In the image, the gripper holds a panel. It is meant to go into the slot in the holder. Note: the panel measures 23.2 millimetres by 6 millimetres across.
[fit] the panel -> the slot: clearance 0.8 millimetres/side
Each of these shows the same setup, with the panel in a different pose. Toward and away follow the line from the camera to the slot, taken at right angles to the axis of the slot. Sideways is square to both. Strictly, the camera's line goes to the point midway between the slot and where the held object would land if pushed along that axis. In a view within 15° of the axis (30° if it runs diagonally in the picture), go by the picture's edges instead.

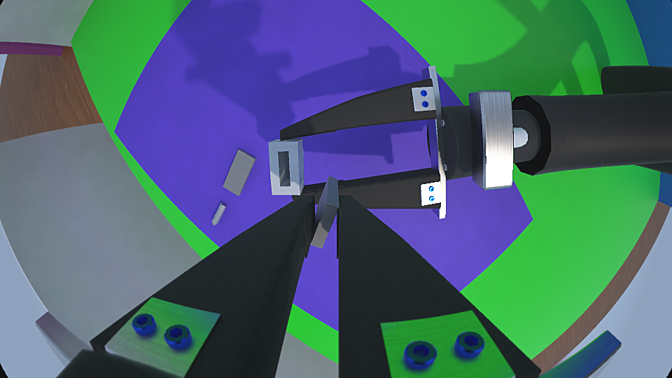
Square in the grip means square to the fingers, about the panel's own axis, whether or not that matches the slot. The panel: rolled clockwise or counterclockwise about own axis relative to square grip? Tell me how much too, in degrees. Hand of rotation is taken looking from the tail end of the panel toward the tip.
21° clockwise

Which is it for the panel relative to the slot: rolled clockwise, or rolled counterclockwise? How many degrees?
21° clockwise
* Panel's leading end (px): [327, 193]
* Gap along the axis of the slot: 7.8 mm

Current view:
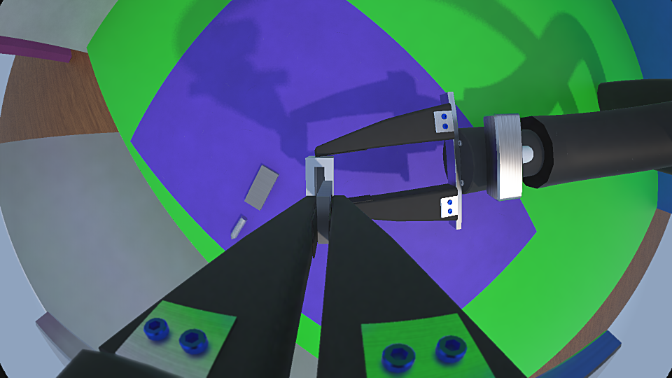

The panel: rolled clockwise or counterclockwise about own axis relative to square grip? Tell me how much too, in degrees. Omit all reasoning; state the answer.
0°

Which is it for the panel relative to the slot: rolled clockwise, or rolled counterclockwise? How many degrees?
1° counterclockwise

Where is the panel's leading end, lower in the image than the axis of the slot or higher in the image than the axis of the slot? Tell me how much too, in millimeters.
6.0 mm lower
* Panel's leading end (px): [328, 197]

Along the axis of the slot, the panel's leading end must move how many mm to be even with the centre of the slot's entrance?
Hard to tell when looking along the axis: about 3 to 22 mm. A side view would help.
